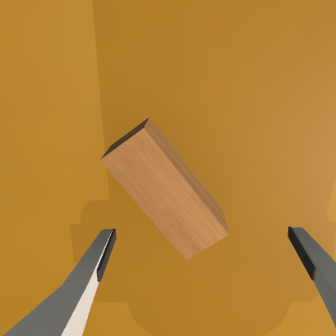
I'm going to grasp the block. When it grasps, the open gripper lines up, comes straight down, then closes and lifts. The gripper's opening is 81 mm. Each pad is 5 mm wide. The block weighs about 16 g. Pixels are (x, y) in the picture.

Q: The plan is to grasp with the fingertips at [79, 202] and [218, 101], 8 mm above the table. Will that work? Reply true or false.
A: true
